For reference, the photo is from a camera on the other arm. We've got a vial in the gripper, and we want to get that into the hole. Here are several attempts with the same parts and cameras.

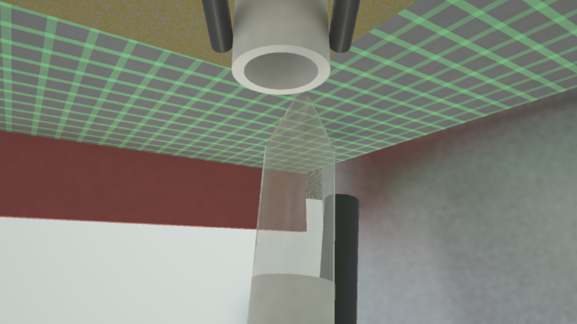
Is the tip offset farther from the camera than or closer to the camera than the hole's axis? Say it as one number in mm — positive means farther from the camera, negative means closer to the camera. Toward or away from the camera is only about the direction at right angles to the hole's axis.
4
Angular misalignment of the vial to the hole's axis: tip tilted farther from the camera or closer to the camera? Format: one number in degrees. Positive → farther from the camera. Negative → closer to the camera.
9.6
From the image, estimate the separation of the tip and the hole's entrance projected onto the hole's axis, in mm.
7

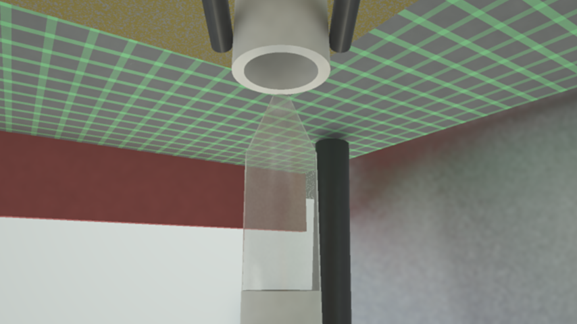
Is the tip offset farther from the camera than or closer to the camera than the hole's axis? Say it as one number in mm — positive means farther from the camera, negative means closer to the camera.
0
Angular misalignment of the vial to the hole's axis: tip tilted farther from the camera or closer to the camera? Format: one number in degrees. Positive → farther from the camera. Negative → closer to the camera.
0.0
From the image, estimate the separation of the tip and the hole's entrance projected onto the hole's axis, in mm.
9
